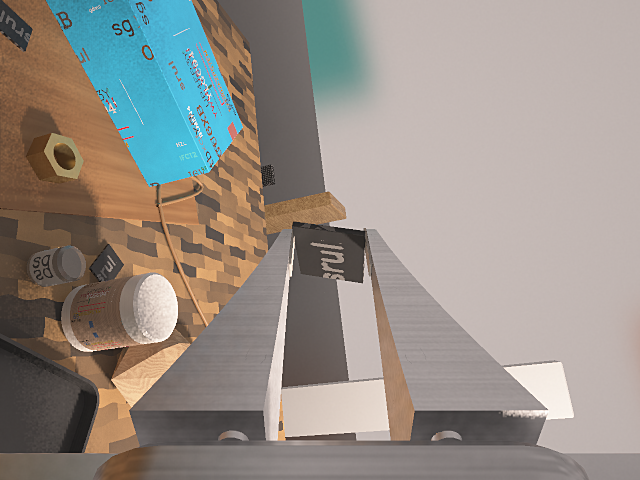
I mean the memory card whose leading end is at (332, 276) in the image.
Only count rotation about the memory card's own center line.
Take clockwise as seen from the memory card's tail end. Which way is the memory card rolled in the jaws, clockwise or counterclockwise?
Clockwise
